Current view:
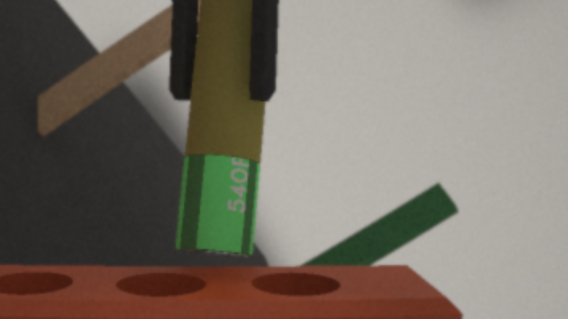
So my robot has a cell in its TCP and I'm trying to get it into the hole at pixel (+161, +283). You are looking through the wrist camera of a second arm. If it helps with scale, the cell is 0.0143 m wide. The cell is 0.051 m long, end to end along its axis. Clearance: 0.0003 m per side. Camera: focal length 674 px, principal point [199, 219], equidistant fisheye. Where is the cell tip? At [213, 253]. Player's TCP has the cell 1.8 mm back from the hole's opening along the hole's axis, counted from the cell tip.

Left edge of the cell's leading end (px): [175, 249]
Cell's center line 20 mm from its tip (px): [223, 147]
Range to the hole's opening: 11.1 cm
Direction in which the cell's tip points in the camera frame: [-0.10, 0.99, -0.07]
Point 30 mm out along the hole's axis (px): [159, 99]
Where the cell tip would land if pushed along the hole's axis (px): [213, 263]
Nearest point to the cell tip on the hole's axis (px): [161, 273]
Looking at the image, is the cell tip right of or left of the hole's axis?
Right
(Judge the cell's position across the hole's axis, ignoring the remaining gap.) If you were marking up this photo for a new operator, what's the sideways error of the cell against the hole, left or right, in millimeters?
Right, 9.2 mm
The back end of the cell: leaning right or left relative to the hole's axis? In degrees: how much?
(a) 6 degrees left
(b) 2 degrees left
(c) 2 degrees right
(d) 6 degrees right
d
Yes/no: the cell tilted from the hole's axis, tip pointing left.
Yes
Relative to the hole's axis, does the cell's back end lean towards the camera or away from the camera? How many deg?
14 degrees away
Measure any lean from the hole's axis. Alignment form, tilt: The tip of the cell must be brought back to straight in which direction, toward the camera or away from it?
The tip must be brought back 14° away from the camera.
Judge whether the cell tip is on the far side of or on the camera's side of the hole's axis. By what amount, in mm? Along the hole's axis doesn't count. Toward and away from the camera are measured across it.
14.7 mm to the far side
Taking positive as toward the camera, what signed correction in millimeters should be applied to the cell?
+14.7 mm
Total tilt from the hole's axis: 15 degrees
